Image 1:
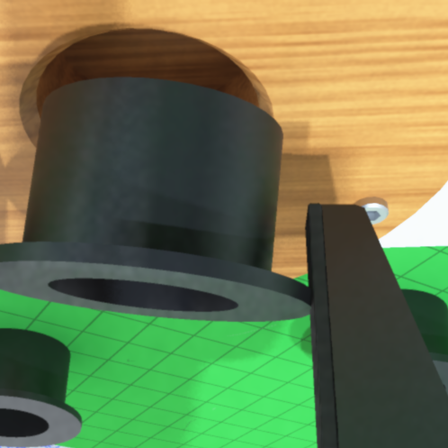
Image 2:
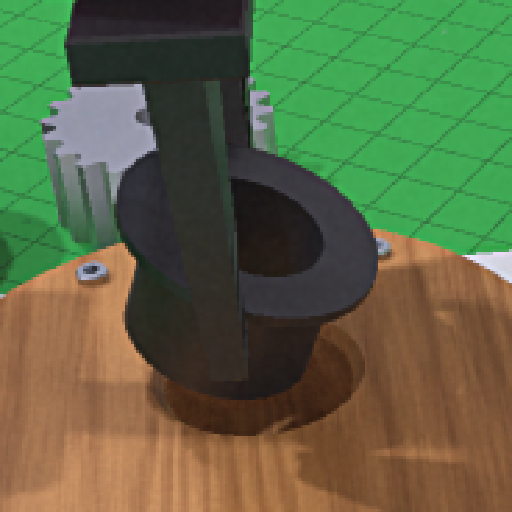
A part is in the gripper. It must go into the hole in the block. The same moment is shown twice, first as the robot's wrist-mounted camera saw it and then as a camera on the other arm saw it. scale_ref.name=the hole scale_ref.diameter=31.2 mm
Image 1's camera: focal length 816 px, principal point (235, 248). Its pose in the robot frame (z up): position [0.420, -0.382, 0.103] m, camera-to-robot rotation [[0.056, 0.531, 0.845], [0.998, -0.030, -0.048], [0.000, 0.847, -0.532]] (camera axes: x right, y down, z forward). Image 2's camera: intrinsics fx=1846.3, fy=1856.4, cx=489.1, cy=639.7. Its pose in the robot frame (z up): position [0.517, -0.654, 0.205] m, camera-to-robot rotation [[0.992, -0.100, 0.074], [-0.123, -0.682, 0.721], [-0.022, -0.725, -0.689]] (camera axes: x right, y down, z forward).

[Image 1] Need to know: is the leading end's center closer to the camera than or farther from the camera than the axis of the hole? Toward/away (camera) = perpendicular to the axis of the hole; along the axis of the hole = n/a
closer
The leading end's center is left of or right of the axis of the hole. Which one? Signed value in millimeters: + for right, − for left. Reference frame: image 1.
2.2
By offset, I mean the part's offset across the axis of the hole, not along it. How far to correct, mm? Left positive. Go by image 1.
2.2 mm
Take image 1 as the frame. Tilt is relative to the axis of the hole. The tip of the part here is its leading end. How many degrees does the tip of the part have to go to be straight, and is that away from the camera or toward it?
20.8°, away from the camera
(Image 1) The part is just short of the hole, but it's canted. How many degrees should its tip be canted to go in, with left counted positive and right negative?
+2.9°
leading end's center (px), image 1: (164, 127)
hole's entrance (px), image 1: (148, 123)
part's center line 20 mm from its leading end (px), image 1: (146, 279)
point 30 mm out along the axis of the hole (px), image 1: (133, 315)
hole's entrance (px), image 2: (257, 370)
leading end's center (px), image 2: (218, 333)
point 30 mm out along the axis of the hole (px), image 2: (236, 209)
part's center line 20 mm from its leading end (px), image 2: (247, 237)
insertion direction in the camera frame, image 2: [0.02, 0.72, 0.69]
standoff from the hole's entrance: 5.7 mm
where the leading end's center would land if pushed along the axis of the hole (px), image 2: (222, 362)
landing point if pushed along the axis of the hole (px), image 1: (166, 94)
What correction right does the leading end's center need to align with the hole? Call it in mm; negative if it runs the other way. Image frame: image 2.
5.6
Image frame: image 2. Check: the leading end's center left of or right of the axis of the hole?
left
